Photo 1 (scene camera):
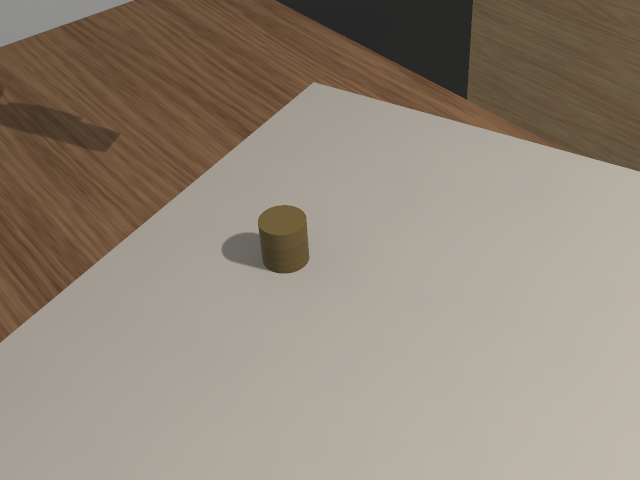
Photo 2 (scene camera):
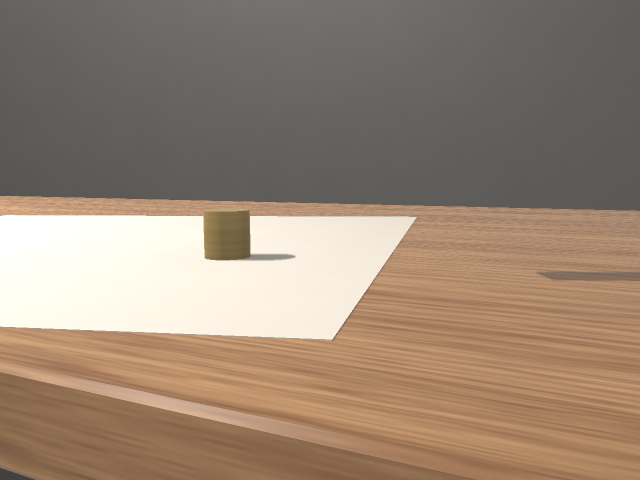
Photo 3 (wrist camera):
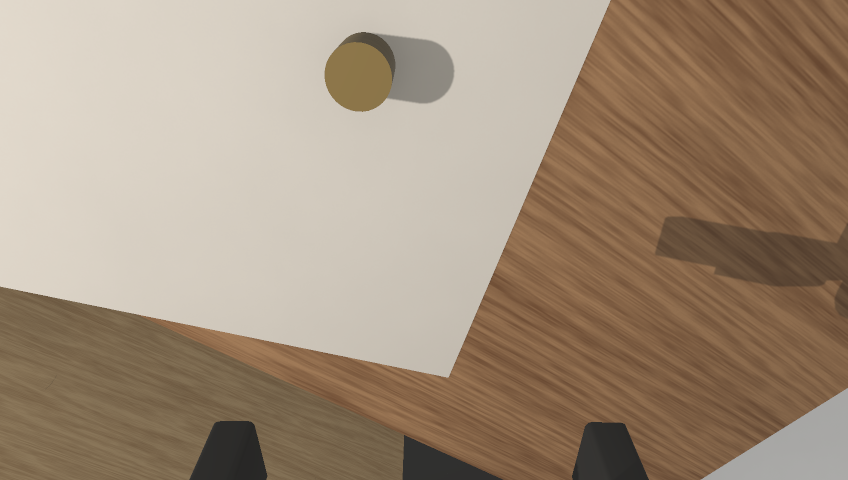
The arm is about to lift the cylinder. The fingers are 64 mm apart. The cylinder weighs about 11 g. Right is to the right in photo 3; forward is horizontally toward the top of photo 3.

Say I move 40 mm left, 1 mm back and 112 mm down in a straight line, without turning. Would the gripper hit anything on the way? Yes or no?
No
